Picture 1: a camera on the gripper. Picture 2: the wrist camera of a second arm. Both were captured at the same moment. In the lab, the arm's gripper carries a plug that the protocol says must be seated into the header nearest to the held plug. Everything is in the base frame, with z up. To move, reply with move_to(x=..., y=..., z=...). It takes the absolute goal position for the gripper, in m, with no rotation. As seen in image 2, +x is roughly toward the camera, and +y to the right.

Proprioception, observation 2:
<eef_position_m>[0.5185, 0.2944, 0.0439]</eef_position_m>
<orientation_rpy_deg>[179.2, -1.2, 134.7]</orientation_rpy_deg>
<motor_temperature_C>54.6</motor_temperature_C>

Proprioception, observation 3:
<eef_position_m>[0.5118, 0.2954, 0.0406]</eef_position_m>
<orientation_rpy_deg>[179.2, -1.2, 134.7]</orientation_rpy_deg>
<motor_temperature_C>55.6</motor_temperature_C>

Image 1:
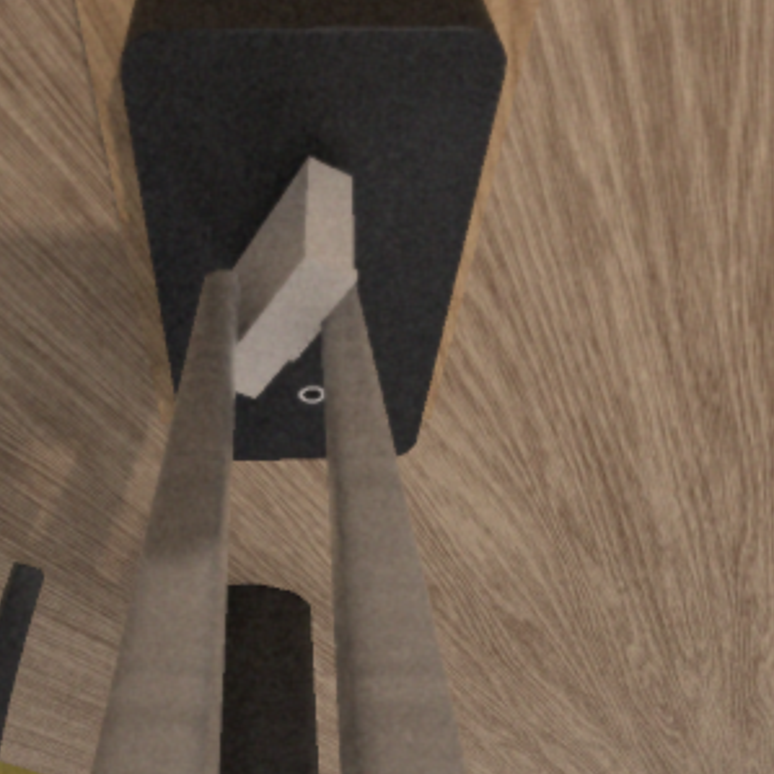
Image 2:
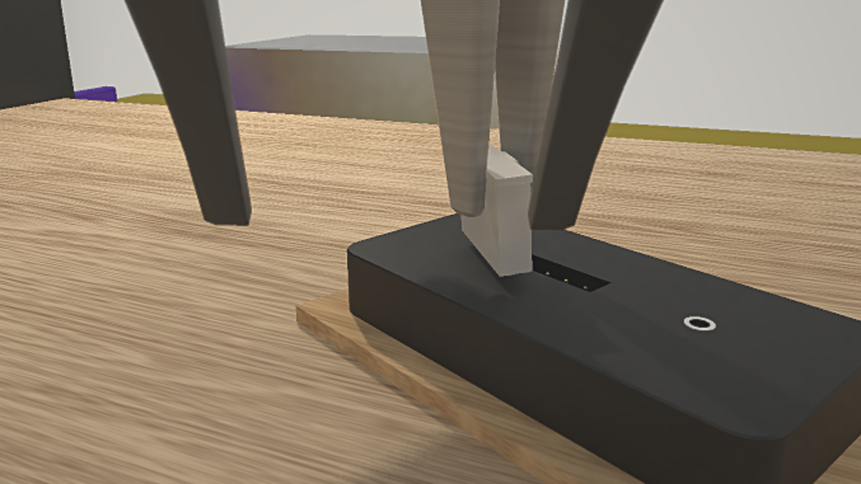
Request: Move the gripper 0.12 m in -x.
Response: move_to(x=0.3918, y=0.2954, z=0.0406)

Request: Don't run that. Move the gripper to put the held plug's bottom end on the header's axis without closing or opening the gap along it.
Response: move_to(x=0.5163, y=0.3095, z=0.0406)
